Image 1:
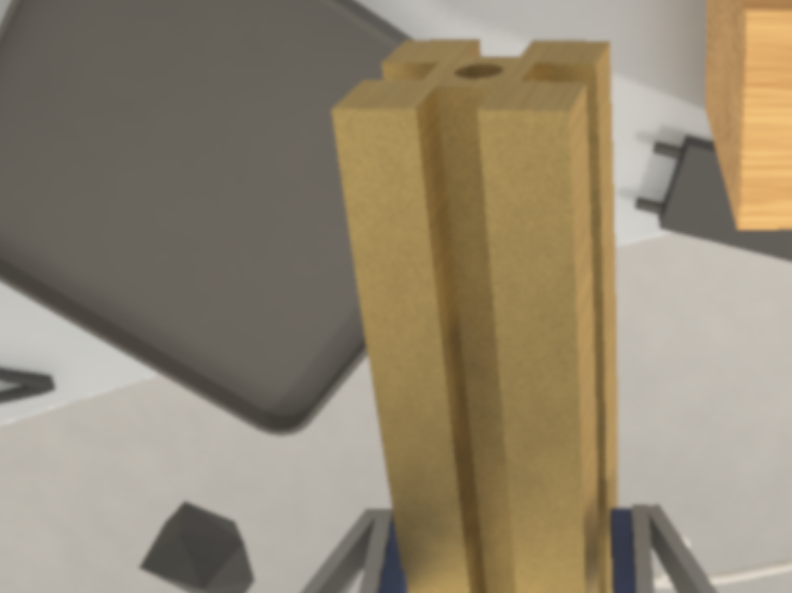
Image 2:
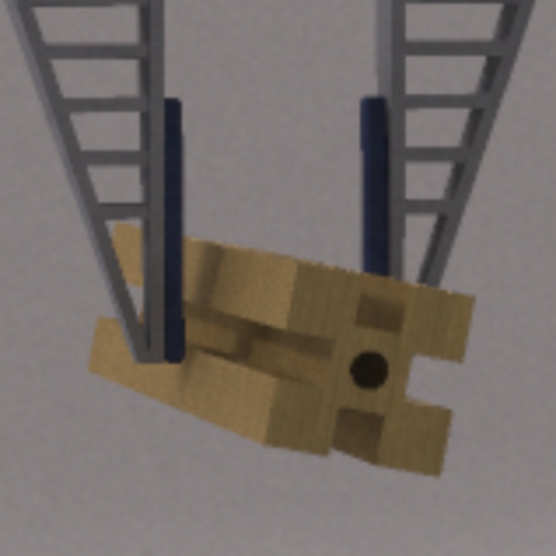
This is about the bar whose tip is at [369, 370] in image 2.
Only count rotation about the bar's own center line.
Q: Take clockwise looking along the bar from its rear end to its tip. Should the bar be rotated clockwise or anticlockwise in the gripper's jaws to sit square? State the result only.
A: clockwise
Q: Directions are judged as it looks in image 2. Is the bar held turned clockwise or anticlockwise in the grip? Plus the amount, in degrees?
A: clockwise, 12°
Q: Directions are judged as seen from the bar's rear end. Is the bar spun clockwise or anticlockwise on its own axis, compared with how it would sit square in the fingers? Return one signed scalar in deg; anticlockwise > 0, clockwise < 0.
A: +12
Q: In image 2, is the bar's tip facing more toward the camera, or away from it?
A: toward
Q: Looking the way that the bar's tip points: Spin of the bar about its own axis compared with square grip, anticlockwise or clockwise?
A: anticlockwise
